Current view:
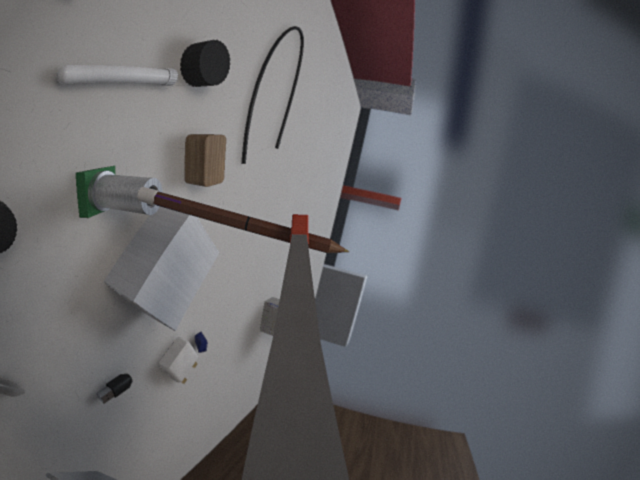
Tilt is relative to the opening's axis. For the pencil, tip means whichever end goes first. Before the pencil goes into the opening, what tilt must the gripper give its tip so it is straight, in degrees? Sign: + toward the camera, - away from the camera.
-8°
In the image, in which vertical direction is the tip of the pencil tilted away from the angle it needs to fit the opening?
Up
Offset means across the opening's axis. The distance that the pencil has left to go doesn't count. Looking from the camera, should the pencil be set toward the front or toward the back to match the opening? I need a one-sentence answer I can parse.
It should be set toward the back.
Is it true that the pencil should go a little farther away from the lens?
Yes
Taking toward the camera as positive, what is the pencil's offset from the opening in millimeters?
15 mm
